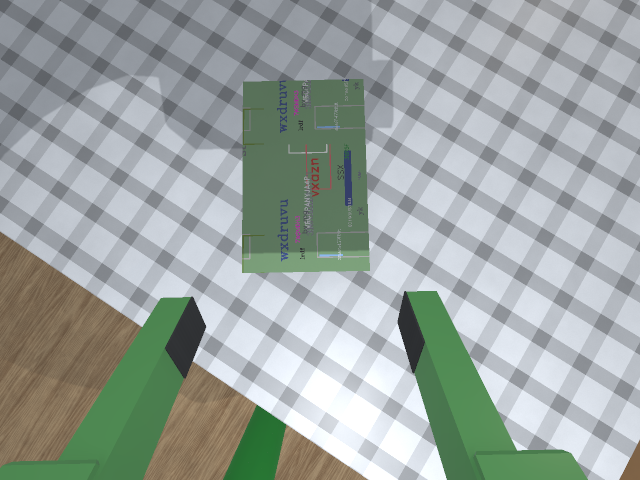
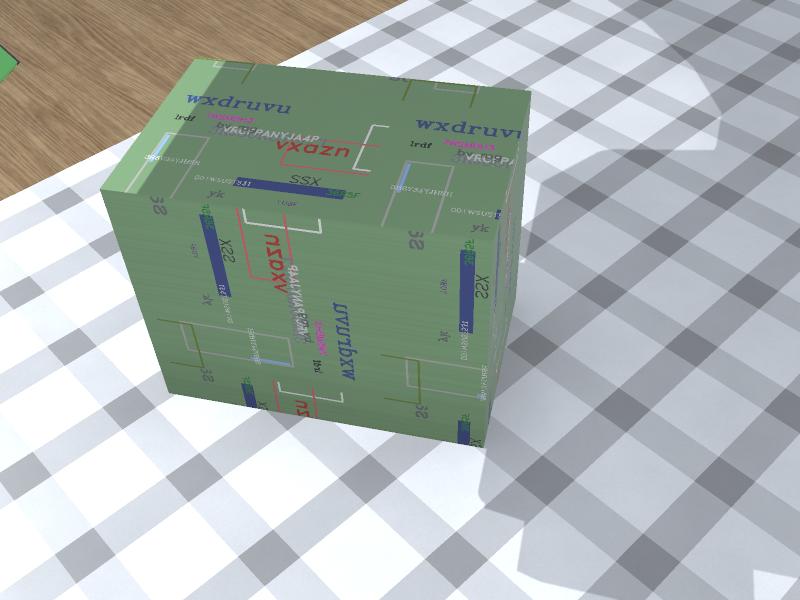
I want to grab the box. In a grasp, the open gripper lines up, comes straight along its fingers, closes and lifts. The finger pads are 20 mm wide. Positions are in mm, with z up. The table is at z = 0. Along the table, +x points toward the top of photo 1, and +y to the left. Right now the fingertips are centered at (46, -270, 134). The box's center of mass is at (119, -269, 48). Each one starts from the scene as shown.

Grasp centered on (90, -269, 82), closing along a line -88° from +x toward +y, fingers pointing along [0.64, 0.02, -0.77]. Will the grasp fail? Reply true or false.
false

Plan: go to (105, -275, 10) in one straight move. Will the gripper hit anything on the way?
Yes

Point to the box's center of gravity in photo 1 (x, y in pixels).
(308, 193)

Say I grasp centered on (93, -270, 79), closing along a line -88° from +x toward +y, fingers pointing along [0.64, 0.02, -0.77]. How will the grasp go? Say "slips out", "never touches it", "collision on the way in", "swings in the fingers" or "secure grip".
secure grip

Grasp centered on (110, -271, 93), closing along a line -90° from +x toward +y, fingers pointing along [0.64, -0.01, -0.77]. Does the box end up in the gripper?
Yes

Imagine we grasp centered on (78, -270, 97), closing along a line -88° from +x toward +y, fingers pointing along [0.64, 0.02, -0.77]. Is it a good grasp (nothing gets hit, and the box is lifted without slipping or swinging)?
Yes
